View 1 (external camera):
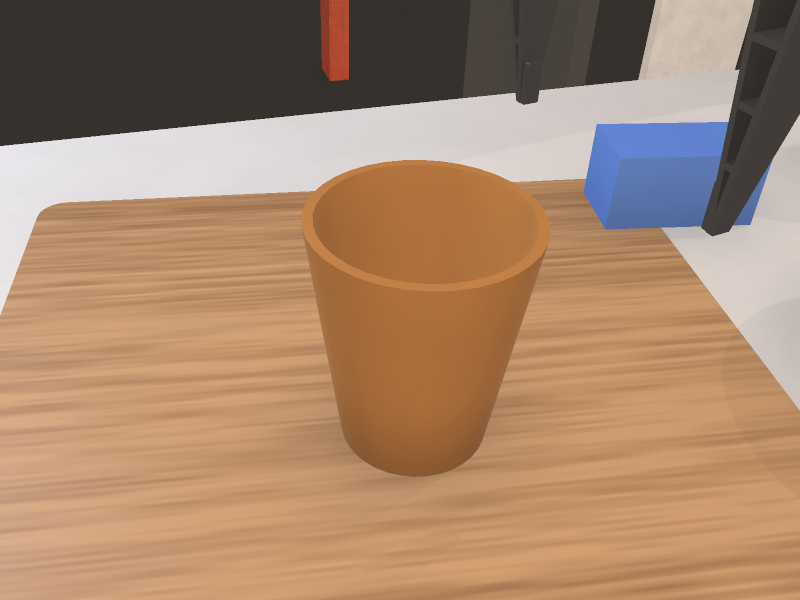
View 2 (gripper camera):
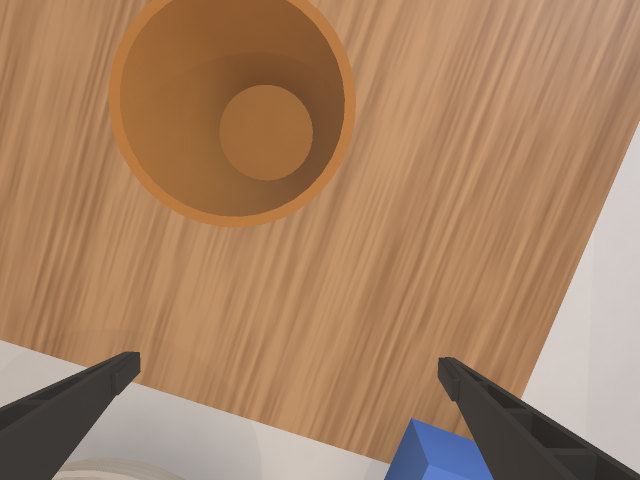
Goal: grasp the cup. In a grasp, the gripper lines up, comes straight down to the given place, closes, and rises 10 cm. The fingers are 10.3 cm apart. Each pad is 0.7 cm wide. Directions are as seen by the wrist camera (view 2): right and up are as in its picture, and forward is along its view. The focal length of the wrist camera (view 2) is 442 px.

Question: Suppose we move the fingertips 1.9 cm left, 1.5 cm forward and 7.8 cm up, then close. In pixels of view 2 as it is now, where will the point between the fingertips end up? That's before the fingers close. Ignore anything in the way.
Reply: (241, 148)

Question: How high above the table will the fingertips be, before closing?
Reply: 5.8 cm

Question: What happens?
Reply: It's held firmly, and lifts cleanly.

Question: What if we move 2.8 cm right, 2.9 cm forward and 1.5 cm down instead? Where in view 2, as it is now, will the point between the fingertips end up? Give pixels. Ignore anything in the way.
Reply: (361, 381)

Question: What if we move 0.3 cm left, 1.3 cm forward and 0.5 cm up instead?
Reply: (283, 340)
